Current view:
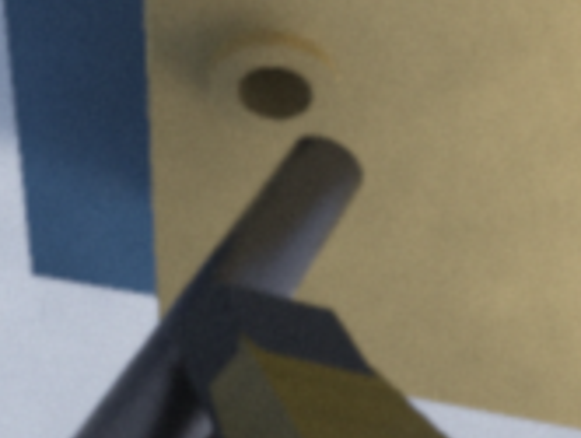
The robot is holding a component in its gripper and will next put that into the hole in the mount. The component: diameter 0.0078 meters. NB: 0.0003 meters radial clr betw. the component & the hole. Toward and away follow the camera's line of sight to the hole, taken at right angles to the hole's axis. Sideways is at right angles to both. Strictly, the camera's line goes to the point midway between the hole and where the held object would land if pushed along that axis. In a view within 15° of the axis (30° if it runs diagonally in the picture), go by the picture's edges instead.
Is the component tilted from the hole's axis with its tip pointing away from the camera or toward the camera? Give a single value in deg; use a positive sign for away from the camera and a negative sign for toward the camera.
11
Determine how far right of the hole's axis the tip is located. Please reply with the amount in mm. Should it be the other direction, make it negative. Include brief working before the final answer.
Tip at (327, 163), hole at (274, 93)
Gap along the axis ≈ 7.4 mm
Pushed straight in, it lands at (316, 121)
Its miss has a component of 36.0 px right
Scale that way ≈ 9.13 px/mm
Offset = 36.0 / 9.13 = 3.9 mm
Final answer: 3.9
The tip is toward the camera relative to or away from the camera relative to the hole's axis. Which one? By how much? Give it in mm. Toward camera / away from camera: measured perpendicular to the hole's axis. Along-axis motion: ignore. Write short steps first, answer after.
Tip at (327, 163), hole at (274, 93)
Gap along the axis ≈ 7.4 mm
Pushed straight in, it lands at (316, 121)
Its miss has a component of 30.4 px away from the camera
Scale that way ≈ 6.61 px/mm
Offset = 30.4 / 6.61 = 4.6 mm
Final answer: Away, 4.6 mm
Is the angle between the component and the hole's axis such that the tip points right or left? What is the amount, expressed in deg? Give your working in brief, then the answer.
Tip at (327, 163)
30 mm back along its center line: (221, 317)
If it were straight, that would be at (384, 398)
The difference has a component of 147.9 px left
At about 12.14 px/mm, that's 147.9 / 12.14 = 12.2 mm
Its back end leans asin(12.2 / 30) = 24° that way, so its tip points right
Final answer: Right, 24 degrees
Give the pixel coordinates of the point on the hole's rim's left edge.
(237, 94)
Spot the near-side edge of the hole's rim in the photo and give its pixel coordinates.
(268, 65)
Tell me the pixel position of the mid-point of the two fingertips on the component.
(200, 377)
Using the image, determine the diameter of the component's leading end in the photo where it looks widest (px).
81 px
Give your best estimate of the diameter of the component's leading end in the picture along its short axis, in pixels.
51 px
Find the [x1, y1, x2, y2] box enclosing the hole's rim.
[236, 65, 313, 120]
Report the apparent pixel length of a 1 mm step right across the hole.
9.0
